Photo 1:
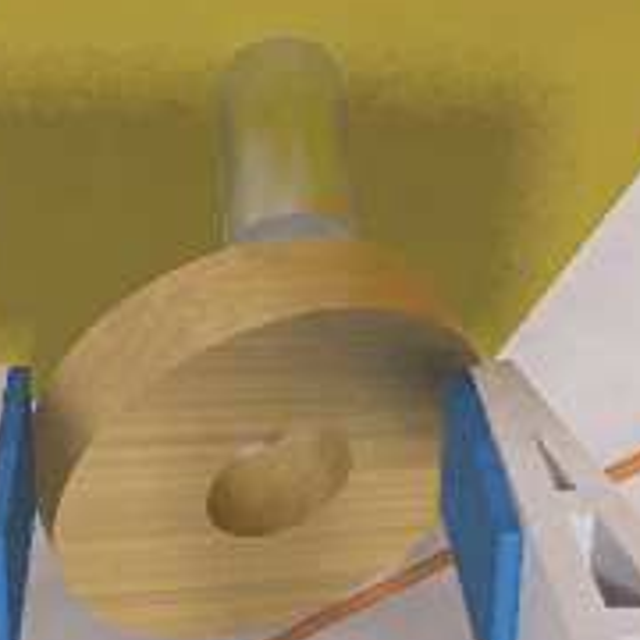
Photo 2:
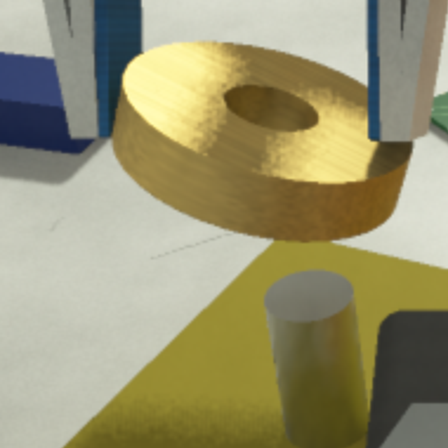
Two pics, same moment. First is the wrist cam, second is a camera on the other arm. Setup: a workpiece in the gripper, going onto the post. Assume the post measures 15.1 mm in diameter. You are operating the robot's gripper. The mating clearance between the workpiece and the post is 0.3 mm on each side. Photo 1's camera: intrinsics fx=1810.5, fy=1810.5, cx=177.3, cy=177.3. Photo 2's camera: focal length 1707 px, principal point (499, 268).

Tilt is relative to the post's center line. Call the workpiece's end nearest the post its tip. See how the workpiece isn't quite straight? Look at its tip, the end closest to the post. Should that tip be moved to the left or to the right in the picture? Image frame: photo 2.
Right
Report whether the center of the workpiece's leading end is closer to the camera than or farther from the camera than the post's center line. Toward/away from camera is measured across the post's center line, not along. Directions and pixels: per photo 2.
Farther
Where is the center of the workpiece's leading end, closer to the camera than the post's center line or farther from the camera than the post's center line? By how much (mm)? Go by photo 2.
Farther, 5.3 mm
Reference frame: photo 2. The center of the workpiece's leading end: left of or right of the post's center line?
Left
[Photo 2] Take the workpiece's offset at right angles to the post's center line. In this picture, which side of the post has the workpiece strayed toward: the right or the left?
It has strayed toward the left.
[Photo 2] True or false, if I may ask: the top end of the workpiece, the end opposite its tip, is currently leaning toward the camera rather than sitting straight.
False
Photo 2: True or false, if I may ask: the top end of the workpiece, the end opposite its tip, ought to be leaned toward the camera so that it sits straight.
True
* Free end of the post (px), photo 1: (291, 256)
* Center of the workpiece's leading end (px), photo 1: (241, 407)
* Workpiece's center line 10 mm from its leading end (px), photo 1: (277, 478)
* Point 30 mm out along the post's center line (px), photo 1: (306, 483)
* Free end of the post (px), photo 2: (308, 295)
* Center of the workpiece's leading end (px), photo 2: (257, 166)
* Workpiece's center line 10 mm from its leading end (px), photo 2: (270, 112)
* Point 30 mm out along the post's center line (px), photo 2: (286, 140)
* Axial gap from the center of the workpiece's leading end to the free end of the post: 23.0 mm
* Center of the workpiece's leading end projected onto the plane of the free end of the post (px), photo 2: (275, 282)
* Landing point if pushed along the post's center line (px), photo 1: (235, 237)
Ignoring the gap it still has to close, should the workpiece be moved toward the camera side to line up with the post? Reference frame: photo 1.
No
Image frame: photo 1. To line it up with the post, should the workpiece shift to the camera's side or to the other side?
the other side
